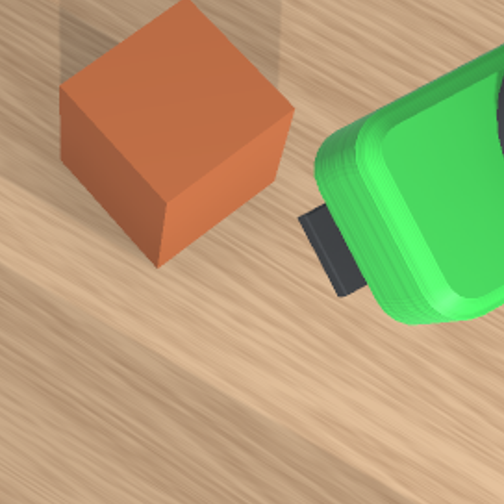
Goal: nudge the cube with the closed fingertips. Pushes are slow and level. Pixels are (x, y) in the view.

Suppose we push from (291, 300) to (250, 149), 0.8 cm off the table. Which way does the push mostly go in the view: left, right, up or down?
up

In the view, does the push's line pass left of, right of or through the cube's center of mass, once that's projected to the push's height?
Right of it

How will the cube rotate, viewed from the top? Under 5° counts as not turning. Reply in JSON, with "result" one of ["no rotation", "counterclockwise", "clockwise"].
{"result": "counterclockwise"}
